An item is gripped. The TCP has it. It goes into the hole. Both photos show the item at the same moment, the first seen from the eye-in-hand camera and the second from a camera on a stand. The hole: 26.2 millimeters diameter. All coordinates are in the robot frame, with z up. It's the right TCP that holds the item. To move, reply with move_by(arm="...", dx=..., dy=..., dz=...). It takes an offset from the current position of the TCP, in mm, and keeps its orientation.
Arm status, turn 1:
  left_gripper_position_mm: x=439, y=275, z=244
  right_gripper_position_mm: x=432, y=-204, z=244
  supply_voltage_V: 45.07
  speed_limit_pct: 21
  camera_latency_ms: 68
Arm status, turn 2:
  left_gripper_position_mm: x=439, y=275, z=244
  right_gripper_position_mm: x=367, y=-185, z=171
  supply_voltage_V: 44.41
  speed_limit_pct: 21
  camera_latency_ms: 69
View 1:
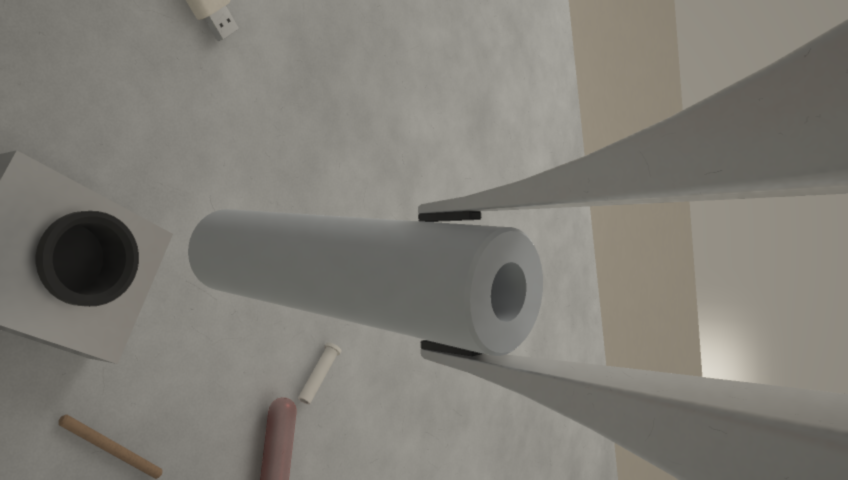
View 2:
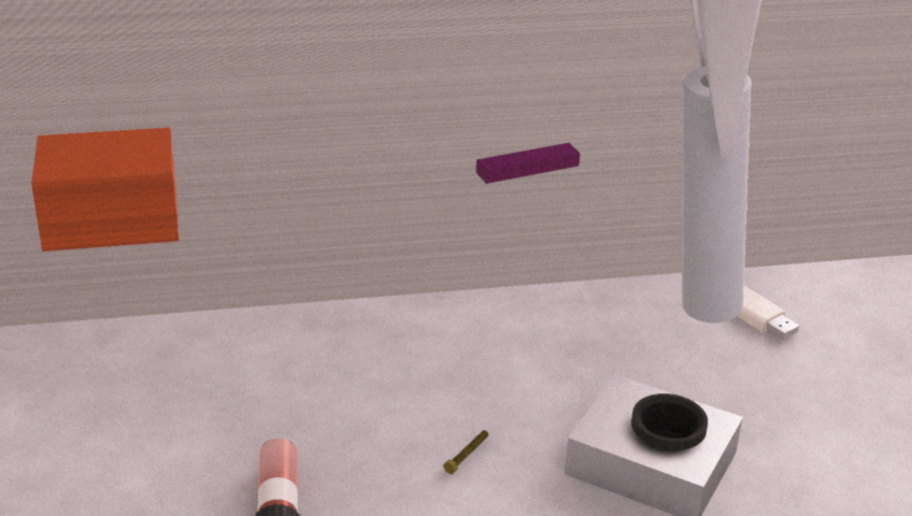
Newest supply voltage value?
44.41 V

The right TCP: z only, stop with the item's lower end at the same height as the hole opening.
move_by(arm="right", dx=0, dy=0, dz=-61)

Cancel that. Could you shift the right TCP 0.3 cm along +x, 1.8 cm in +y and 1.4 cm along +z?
move_by(arm="right", dx=3, dy=18, dz=14)
